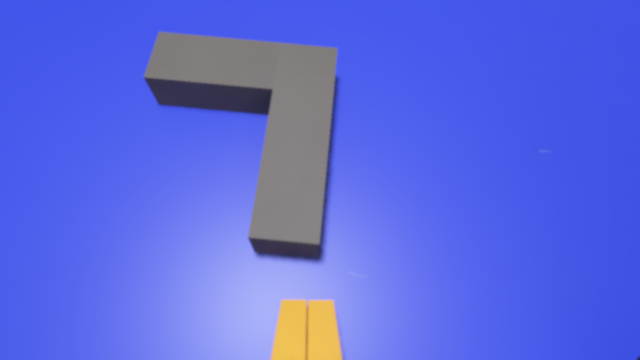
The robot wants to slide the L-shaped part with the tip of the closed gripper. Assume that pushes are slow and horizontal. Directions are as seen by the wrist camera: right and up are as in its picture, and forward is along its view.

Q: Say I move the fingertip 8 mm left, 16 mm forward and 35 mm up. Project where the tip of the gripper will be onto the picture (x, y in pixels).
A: (286, 200)

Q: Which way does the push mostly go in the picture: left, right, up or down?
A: up

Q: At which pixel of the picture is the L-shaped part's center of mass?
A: (266, 116)

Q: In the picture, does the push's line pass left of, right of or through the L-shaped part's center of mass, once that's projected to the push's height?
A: Through it

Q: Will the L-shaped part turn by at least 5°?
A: No
